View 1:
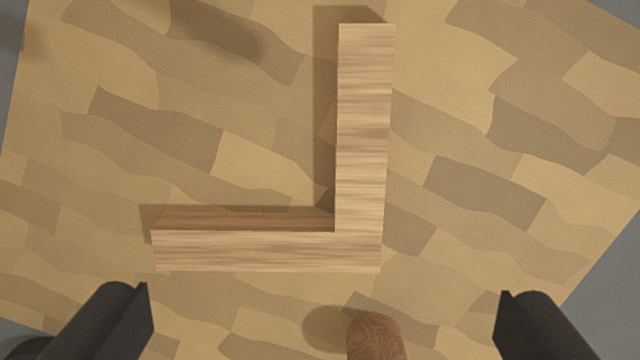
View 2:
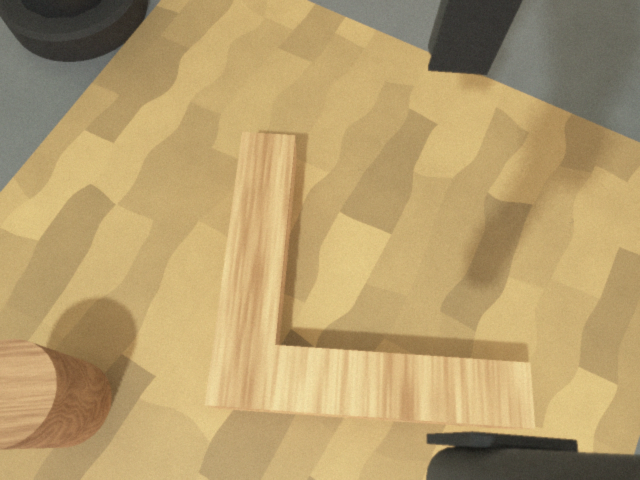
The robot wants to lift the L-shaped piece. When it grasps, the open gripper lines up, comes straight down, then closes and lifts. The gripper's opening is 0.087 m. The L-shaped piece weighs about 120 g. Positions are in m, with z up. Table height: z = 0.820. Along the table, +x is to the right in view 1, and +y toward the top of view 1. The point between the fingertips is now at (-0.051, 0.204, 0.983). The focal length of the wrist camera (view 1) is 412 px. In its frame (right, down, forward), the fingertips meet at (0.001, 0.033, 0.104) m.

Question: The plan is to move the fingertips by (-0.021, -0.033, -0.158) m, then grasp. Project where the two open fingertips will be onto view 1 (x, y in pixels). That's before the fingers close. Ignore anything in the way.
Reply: (225, 191) and (361, 193)

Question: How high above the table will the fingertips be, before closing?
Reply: 0.005 m

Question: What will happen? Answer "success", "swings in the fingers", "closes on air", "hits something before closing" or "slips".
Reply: hits something before closing

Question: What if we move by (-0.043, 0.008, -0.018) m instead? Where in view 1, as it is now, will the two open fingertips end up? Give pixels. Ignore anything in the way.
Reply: (24, 240) and (324, 247)

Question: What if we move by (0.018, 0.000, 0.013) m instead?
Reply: (208, 345) and (600, 354)
